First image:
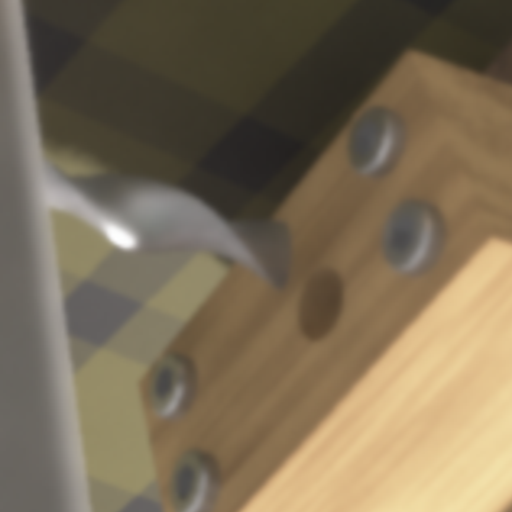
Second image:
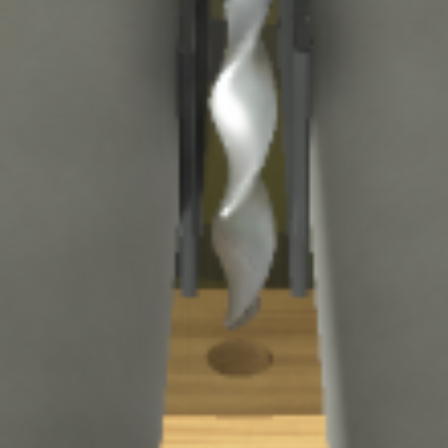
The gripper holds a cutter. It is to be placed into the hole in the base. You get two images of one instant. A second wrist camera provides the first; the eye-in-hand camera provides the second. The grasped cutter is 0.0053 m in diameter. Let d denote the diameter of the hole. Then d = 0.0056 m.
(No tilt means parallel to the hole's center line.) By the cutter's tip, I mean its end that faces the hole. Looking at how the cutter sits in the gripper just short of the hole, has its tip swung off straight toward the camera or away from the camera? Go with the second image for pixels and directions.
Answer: Its tip has swung 2° away from the camera.
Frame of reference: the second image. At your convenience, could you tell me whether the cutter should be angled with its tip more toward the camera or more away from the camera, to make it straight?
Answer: Toward
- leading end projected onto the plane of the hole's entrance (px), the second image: (242, 334)
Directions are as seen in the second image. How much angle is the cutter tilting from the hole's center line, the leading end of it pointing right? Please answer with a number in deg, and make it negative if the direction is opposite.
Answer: 0
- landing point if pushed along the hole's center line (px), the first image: (310, 264)
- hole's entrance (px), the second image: (239, 357)
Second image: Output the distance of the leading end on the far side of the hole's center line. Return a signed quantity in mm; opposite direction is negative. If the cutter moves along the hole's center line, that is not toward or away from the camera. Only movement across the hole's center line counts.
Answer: 3.5
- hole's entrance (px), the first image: (320, 303)
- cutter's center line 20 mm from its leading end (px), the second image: (243, 125)
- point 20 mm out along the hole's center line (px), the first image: (79, 229)
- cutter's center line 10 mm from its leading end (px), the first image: (166, 222)
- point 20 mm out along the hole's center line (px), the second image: (239, 169)
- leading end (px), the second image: (242, 312)
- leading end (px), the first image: (282, 255)
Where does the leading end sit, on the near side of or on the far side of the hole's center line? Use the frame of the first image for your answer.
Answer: far side
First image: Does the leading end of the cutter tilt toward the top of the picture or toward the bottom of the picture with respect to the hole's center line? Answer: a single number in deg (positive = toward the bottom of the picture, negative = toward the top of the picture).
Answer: -1
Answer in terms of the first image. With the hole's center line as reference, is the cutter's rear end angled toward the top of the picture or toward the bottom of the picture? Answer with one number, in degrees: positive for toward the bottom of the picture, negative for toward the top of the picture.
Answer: 1
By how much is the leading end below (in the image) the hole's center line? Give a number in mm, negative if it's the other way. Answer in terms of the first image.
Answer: -2.5
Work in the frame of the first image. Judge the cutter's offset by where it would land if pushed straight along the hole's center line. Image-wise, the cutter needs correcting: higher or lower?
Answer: Lower
